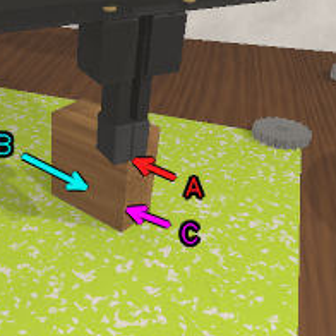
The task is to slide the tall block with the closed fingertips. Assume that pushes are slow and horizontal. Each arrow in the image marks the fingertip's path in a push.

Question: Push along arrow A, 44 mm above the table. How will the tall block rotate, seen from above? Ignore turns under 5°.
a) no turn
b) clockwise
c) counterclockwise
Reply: a

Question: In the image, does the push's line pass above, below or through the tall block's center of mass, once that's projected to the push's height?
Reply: Through it

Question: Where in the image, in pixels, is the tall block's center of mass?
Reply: (101, 163)

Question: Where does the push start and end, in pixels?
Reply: From (173, 177) to (136, 161)
